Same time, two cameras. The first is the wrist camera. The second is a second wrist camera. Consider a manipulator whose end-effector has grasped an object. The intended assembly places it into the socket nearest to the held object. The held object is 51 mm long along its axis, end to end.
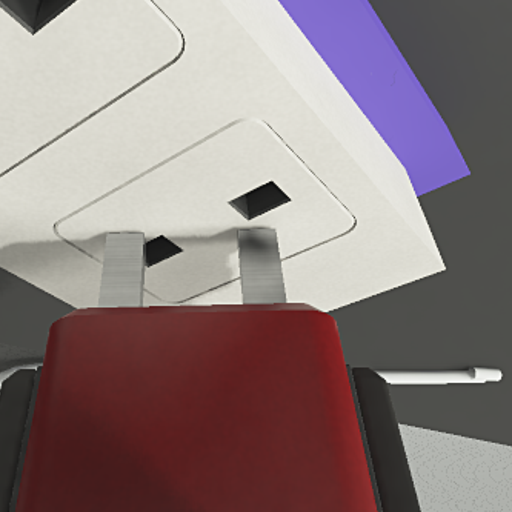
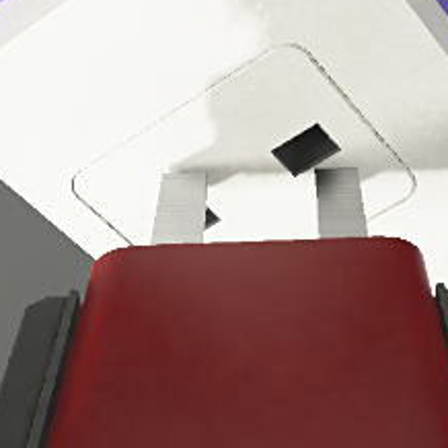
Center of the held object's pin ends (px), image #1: (191, 236)
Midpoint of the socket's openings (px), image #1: (204, 227)
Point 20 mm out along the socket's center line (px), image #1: (209, 340)
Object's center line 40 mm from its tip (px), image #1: (194, 508)
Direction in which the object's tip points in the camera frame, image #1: [0.00, -0.68, 0.73]
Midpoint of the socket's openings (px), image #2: (245, 186)
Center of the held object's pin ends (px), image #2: (260, 178)
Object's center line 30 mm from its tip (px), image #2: (259, 371)
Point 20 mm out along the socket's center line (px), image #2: (239, 300)
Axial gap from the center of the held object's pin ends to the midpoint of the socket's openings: 0 mm
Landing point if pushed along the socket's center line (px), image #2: (260, 176)
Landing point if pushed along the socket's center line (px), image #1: (191, 234)
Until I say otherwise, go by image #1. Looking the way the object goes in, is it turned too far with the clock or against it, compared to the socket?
With it
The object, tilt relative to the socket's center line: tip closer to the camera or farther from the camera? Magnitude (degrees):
Farther, 1 degree
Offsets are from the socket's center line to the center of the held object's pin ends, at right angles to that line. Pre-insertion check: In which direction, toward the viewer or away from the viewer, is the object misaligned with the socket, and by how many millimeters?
Away from the viewer, 2 mm
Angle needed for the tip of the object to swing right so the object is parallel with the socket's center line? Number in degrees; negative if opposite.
-1
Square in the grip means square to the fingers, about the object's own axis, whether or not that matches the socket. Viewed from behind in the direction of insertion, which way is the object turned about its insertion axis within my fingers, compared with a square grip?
Anticlockwise
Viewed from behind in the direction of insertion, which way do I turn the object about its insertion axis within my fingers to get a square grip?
Clockwise
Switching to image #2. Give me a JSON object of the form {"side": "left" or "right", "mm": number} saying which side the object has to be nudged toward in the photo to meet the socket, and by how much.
{"side": "left", "mm": 2}
